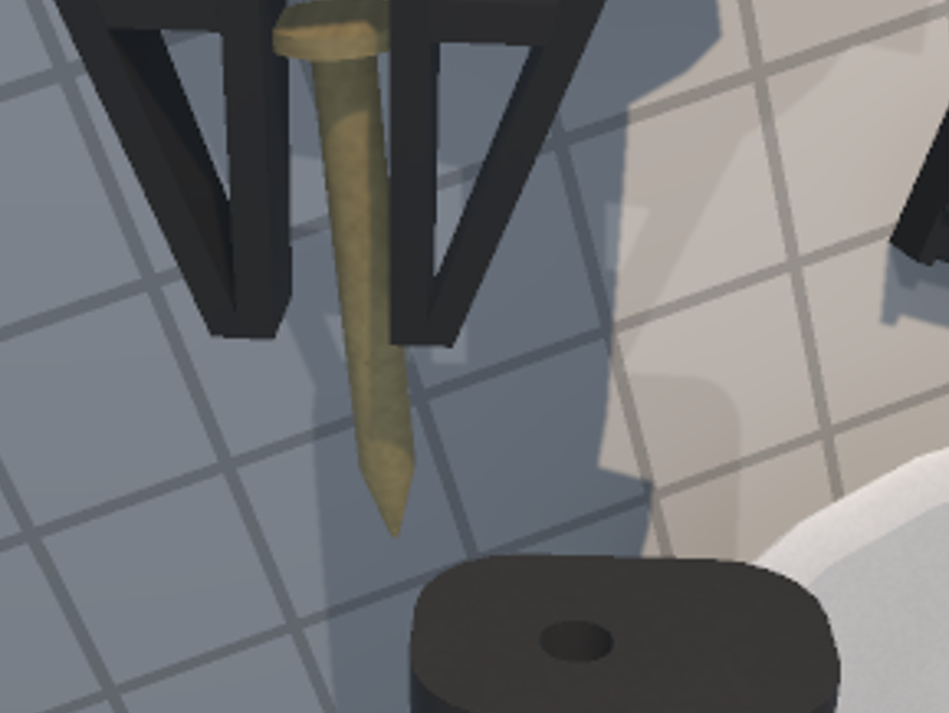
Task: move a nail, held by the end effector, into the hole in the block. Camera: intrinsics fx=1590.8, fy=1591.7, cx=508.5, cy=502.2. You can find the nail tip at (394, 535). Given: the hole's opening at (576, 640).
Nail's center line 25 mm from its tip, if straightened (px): (386, 98)
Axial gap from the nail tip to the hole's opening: 0.0071 m

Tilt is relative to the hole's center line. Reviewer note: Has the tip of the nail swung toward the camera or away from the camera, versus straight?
The tip has swung 4° away from the camera.

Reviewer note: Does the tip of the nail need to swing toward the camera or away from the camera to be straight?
The tip needs to swing 4° toward the camera.

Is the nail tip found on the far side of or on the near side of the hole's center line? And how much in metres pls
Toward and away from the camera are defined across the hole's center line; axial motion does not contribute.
Near side, 0.0001 m

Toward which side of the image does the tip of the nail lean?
Right

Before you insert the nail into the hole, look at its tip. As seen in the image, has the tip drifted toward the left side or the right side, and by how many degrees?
The right side, 4 degrees
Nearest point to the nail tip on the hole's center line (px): (581, 537)
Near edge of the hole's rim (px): (577, 662)
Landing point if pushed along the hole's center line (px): (397, 639)
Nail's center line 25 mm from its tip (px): (349, 108)
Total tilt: 5°
